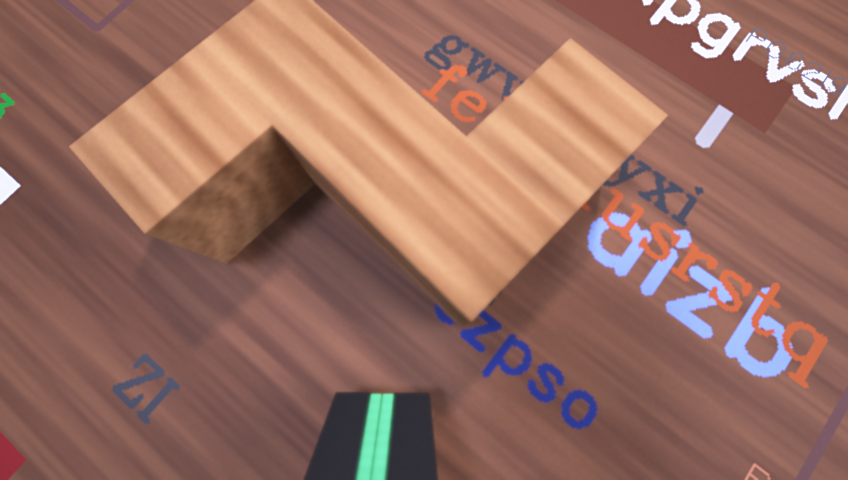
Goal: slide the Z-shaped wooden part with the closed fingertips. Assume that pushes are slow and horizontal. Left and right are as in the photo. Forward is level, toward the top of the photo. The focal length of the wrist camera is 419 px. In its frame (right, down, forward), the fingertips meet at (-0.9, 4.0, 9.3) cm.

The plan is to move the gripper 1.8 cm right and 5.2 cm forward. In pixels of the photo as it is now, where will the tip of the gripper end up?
(460, 196)

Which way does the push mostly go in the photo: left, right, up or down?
up

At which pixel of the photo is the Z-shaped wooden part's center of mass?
(378, 164)

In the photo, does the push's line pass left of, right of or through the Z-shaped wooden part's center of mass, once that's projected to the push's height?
Right of it

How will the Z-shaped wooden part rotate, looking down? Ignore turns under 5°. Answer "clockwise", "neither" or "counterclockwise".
counterclockwise

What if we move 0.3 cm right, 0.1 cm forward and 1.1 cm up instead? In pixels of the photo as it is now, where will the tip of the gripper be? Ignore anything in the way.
(394, 423)
